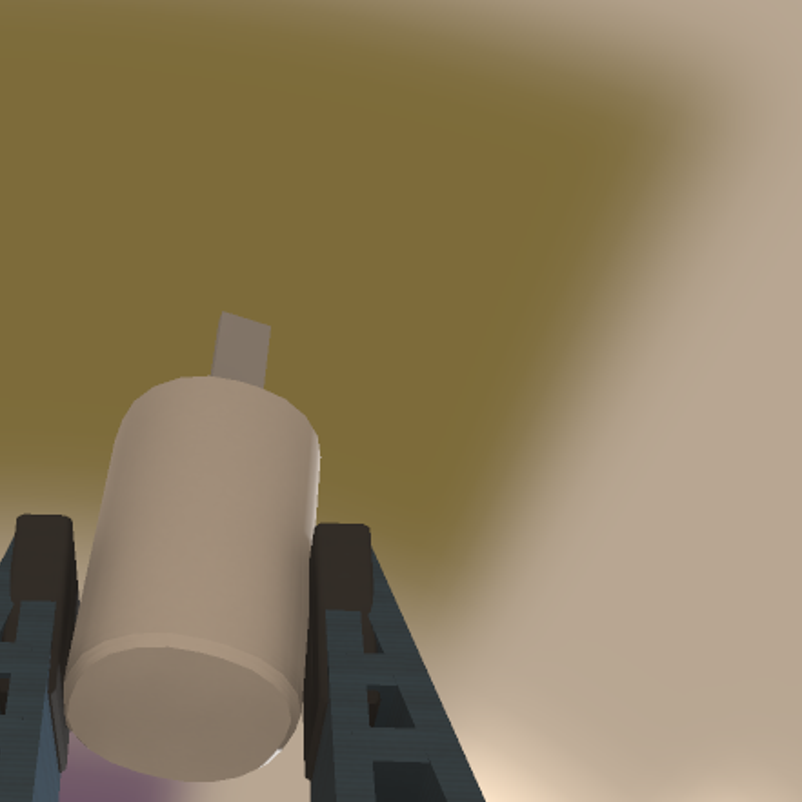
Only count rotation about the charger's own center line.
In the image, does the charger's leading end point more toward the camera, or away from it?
Away

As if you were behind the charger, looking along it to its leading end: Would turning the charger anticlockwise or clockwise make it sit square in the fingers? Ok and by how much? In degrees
16° anticlockwise
